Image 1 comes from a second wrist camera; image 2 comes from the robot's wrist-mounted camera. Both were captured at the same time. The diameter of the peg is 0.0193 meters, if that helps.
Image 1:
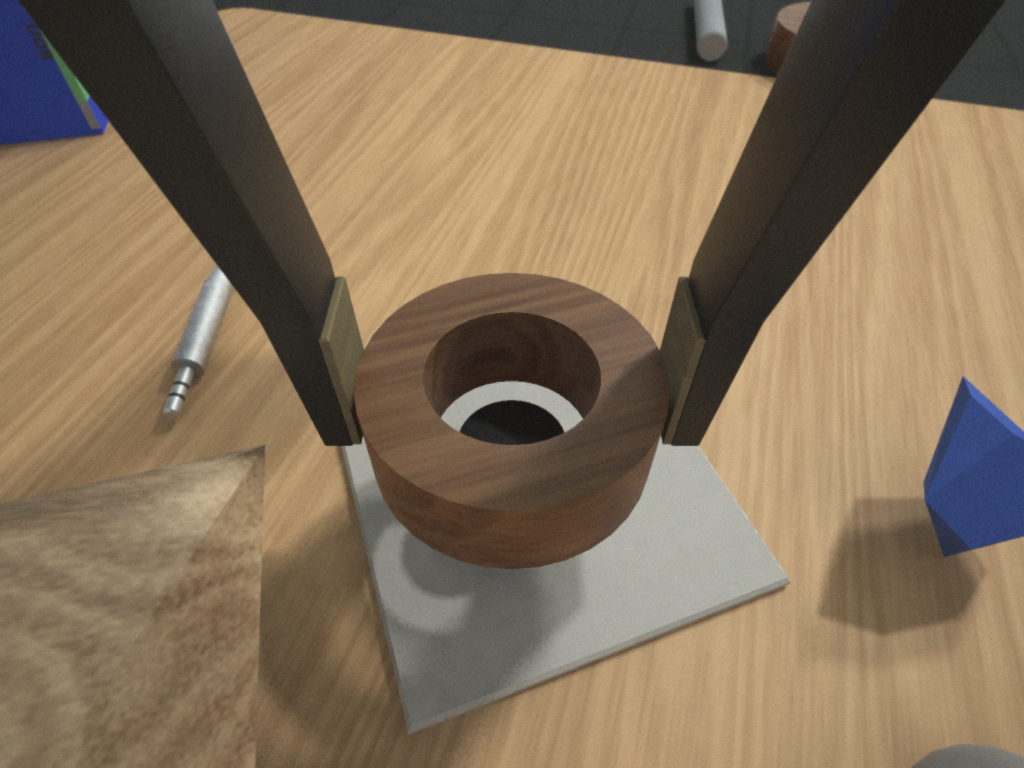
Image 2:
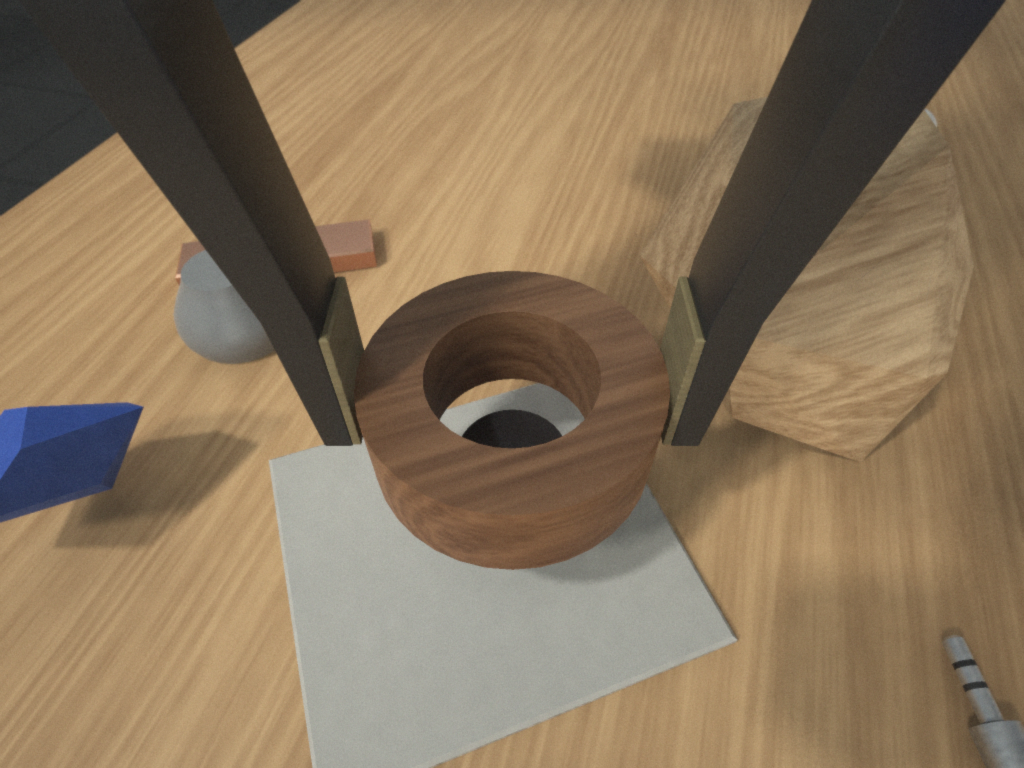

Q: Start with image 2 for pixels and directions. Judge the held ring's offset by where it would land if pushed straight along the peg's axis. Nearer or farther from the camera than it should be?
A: farther
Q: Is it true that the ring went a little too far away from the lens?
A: Yes
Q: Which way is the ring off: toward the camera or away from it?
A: Away from the camera, 1.3 mm.
